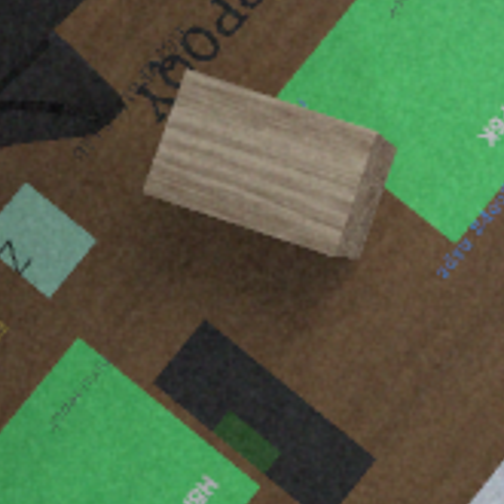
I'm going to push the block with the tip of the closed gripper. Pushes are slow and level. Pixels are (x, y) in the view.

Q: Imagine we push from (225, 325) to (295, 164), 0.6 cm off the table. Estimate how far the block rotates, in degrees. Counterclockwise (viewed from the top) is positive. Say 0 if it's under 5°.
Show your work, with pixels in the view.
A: In the view, it goes mostly up.
The center of mass is at (278, 169). Projected to the push's height, it's at (290, 173).
The push's line passes through the center of mass.
Pushing up, through the center of mass, slides it with almost no turn.
Answer: 0
